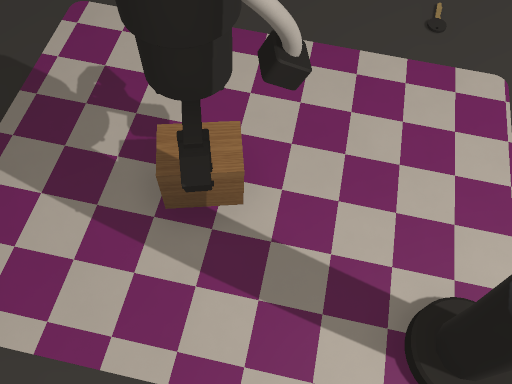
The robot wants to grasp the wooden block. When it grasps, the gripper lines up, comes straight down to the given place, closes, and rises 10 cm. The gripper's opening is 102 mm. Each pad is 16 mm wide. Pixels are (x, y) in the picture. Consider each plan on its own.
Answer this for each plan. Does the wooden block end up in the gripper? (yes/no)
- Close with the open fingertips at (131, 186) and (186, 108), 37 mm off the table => no
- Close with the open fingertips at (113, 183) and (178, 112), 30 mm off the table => no
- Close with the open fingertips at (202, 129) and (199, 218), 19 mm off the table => yes
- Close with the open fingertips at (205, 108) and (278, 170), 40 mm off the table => no
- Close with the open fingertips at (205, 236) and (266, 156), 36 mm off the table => no
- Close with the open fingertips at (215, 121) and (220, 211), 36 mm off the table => yes
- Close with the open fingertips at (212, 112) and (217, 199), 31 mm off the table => yes
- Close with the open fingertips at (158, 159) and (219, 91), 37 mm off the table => no
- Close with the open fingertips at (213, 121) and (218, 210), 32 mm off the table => yes
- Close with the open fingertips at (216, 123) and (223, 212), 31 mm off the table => yes
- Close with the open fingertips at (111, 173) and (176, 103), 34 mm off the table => no
